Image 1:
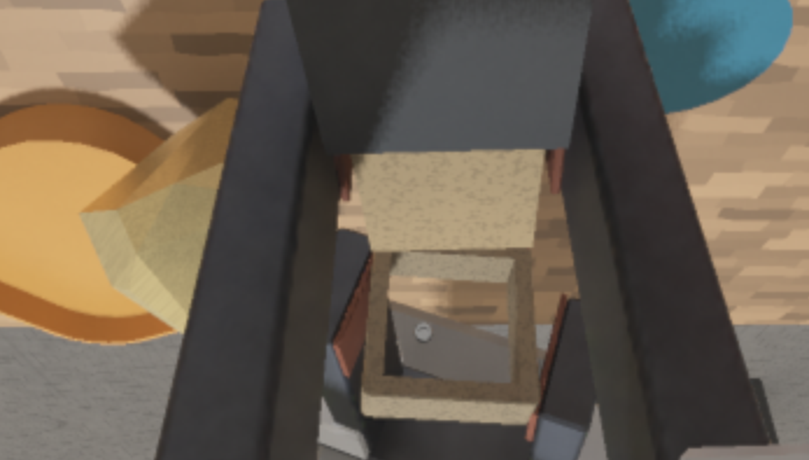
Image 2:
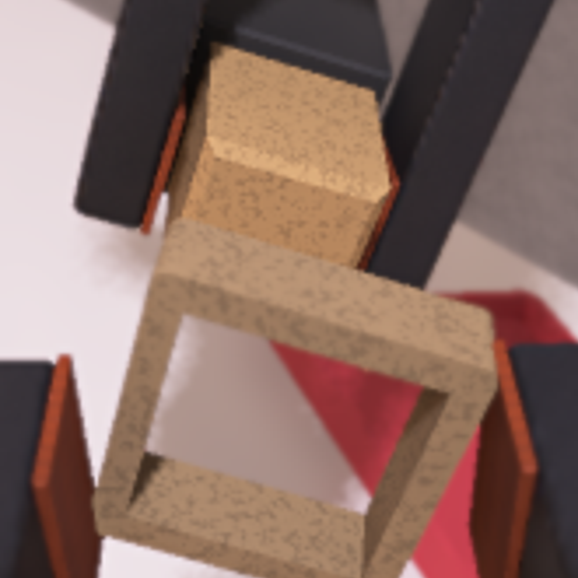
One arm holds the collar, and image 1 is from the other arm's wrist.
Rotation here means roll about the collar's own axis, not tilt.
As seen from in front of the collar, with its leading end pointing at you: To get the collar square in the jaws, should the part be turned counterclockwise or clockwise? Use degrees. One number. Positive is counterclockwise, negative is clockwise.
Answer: -18
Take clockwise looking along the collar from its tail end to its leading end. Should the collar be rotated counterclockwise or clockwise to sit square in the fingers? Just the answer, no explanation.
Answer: Counterclockwise
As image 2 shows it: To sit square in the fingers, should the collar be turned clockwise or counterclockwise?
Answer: Counterclockwise
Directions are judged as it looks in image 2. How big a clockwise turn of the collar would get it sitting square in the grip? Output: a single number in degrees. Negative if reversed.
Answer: -18
